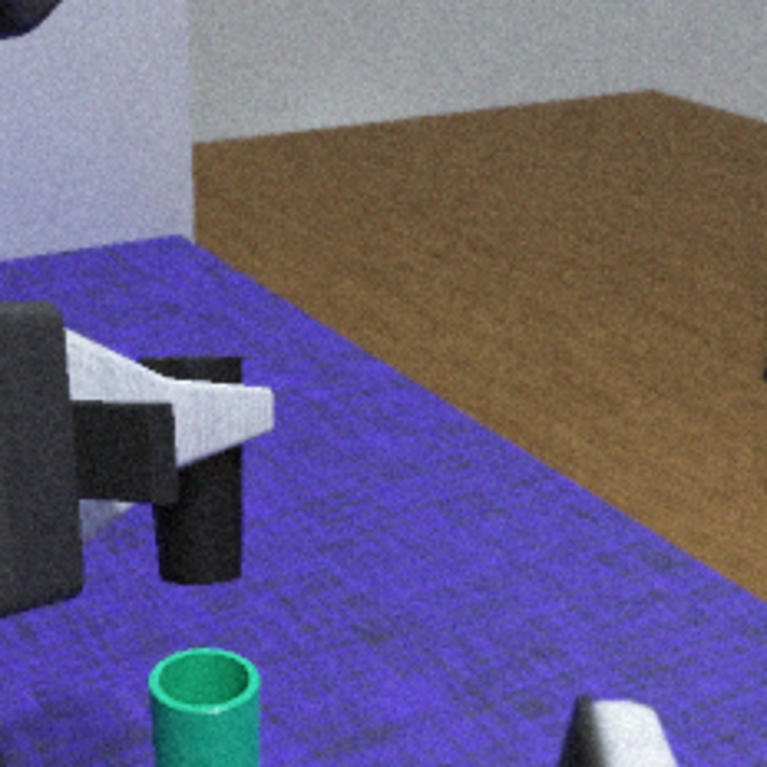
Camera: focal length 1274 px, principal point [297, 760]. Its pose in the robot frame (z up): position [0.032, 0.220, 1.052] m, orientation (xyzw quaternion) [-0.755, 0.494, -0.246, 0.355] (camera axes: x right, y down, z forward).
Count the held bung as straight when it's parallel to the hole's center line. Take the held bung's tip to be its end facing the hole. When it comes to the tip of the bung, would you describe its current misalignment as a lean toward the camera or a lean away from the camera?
Toward

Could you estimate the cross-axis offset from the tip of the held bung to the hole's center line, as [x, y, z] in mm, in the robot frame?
[0.0, 0.0, 0.0]

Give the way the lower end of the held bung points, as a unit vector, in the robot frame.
[-0.29, -0.17, -0.94]

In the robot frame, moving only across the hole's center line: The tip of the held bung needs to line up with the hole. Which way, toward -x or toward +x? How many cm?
0.00 cm

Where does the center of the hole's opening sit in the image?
[204, 678]

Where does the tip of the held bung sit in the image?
[201, 576]

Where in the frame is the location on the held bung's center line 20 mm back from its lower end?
[196, 483]

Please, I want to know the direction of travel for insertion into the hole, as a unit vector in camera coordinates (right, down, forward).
[-0.02, 0.78, 0.63]

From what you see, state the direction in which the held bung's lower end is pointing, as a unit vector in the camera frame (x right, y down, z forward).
[0.02, 0.94, 0.33]

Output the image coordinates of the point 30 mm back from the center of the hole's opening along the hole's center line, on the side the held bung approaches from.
[200, 565]

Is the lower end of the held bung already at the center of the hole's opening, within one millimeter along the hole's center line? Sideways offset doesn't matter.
no

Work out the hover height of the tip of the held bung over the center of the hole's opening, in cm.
2.71

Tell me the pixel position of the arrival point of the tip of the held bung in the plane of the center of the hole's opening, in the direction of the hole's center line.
[204, 678]
